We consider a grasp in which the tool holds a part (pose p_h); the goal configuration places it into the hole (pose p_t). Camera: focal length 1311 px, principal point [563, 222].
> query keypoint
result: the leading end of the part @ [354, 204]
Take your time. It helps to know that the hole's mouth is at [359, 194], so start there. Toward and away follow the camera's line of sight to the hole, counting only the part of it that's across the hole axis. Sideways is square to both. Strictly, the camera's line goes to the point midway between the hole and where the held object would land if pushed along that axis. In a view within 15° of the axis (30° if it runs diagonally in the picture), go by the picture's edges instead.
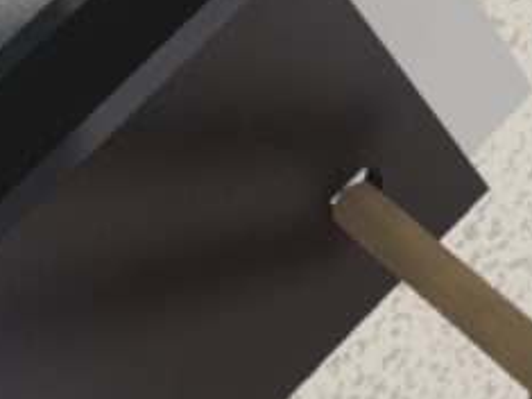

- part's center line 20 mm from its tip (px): [450, 286]
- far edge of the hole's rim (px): [375, 208]
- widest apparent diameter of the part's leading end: 51 px
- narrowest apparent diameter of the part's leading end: 35 px
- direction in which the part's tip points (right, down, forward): [-0.64, -0.48, 0.60]
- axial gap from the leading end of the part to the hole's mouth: 1.6 mm
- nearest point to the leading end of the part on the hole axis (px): [367, 201]
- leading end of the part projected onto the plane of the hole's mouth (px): [347, 197]
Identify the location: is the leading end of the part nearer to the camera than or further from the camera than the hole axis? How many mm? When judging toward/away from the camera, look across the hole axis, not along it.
nearer, 1.4 mm
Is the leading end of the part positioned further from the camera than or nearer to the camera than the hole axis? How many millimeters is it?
nearer, 1.4 mm
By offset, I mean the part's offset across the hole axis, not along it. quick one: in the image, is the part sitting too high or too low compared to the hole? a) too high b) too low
b
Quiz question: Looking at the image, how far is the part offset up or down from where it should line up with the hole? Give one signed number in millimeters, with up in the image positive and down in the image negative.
-1.3 mm
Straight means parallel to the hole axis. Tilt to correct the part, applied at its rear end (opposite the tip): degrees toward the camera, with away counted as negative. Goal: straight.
-3°
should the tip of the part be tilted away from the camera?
no
